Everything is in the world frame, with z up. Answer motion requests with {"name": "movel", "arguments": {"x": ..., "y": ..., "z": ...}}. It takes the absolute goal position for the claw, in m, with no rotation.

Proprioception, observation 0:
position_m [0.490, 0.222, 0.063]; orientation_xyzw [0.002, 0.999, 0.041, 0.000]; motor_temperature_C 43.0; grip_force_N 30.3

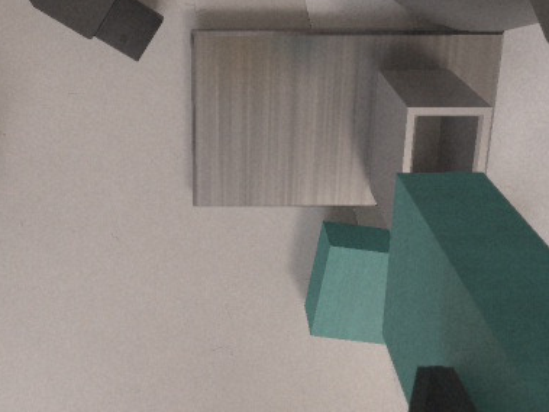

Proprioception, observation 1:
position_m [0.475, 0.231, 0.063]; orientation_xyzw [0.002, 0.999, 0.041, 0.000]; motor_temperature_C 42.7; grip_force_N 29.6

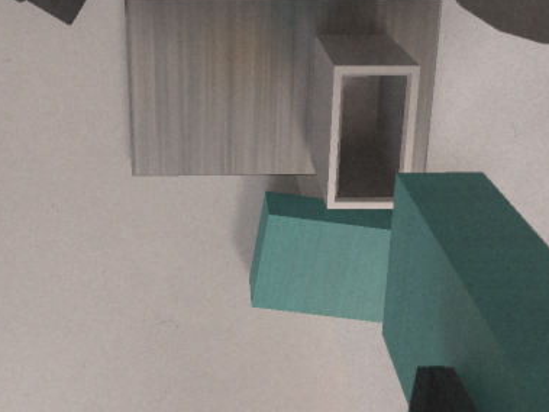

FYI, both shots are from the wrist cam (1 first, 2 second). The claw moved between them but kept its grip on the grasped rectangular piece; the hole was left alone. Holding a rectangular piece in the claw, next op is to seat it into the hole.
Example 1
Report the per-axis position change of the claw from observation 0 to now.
[-0.015, 0.009, 0.000]
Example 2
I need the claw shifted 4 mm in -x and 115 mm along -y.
{"name": "movel", "arguments": {"x": 0.471, "y": 0.116, "z": 0.063}}
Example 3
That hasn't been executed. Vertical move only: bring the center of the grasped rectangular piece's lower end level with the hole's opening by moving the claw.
{"name": "movel", "arguments": {"x": 0.475, "y": 0.231, "z": 0.020}}
